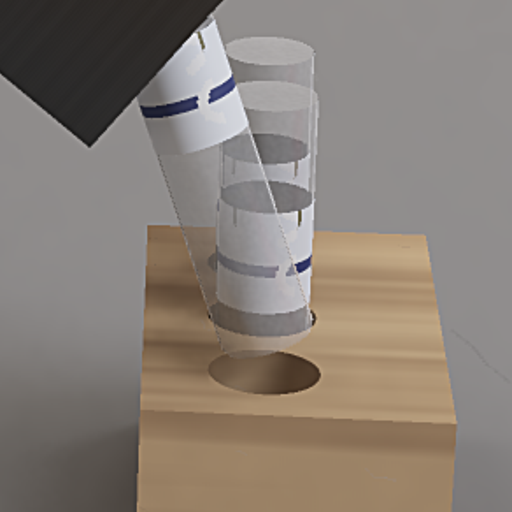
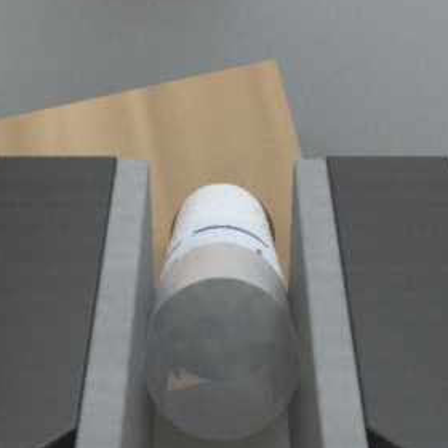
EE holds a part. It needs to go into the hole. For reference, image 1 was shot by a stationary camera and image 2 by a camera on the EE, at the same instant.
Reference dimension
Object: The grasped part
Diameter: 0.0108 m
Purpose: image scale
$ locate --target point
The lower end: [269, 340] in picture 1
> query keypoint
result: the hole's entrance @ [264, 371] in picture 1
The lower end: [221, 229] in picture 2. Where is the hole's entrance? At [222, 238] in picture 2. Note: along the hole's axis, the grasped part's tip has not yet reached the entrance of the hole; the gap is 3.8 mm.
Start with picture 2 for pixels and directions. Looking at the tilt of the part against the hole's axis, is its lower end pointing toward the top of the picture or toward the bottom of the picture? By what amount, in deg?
up, 20.4 deg
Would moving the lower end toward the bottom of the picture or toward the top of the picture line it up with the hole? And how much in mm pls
0 mm
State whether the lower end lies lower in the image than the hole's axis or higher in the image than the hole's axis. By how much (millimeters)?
0 mm
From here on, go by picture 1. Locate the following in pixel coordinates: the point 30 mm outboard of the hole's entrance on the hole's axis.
[275, 120]
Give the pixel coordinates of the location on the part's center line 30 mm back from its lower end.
[186, 93]
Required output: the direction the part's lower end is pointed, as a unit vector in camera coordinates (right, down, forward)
[0.33, 0.93, 0.17]
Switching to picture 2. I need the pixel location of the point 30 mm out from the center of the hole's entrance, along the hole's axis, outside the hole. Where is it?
[225, 179]
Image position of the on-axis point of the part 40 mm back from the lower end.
[221, 321]
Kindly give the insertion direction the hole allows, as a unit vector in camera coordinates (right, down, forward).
[-0.01, 0.42, 0.91]
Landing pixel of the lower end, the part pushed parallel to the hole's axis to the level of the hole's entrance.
[221, 235]
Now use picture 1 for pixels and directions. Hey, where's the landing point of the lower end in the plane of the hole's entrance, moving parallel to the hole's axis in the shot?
[267, 371]
